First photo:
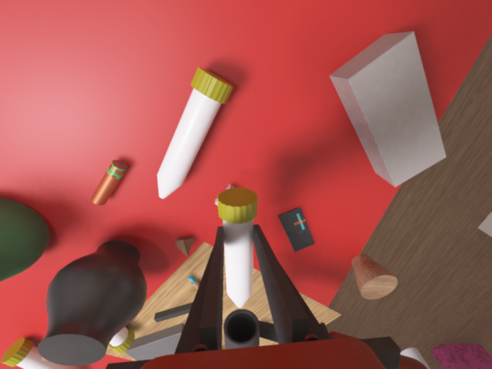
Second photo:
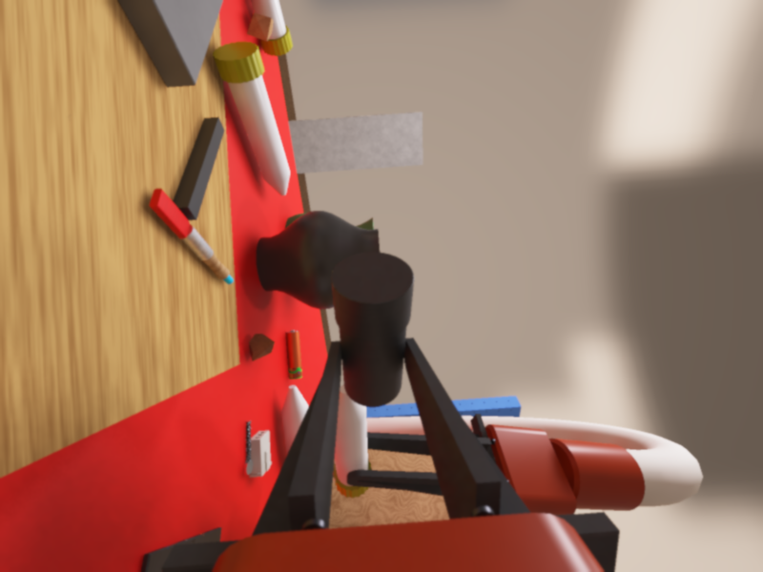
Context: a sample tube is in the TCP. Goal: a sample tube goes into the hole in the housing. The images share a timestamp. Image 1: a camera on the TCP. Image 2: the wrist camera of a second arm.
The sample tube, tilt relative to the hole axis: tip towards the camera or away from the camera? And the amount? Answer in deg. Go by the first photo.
0°
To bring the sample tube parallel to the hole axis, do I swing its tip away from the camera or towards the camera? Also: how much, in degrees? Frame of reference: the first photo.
0°
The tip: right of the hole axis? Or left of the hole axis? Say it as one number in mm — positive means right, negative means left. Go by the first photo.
-1
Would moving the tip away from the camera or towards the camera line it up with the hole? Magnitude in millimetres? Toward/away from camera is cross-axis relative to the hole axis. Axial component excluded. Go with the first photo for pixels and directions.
towards, 17 mm
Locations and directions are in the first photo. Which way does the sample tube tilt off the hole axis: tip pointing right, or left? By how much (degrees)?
left, 1°
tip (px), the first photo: (240, 305)
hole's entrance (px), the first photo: (241, 325)
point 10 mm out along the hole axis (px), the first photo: (241, 318)
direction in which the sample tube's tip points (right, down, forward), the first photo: [0.00, 0.90, 0.44]
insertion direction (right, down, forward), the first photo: [0.01, 0.90, 0.44]
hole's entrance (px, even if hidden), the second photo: (372, 381)
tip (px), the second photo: (344, 388)
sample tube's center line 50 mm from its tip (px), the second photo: (348, 431)
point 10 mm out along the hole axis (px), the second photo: (372, 390)
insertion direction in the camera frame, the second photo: [0.01, -0.77, -0.64]
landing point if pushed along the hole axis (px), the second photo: (344, 382)
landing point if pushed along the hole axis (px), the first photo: (240, 309)
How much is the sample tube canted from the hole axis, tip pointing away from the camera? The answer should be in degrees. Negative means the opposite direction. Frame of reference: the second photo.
+1
